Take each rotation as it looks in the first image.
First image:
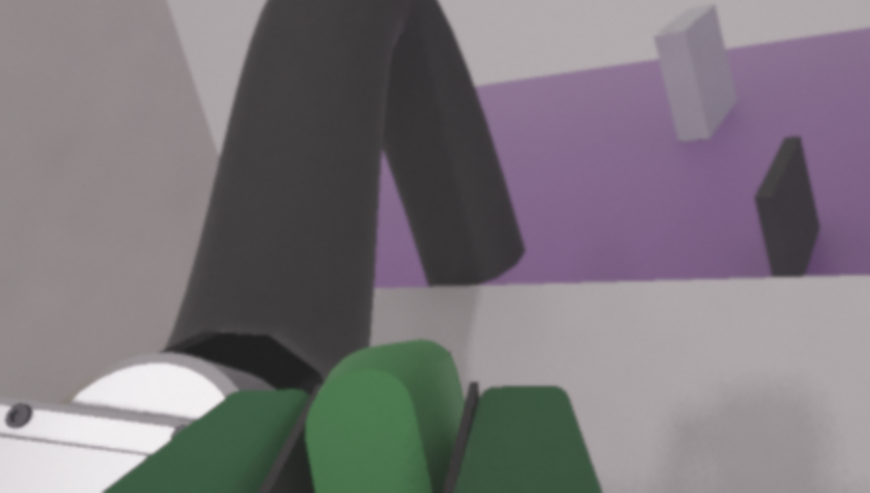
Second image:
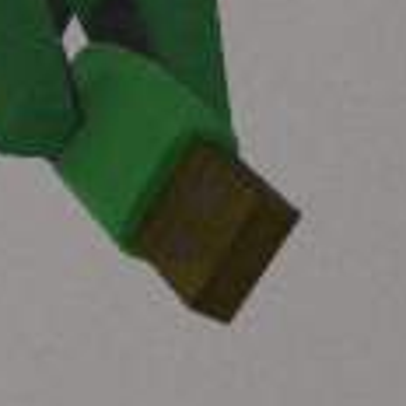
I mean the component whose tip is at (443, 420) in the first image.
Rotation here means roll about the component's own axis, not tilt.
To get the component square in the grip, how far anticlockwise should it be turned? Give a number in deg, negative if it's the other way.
-16.6
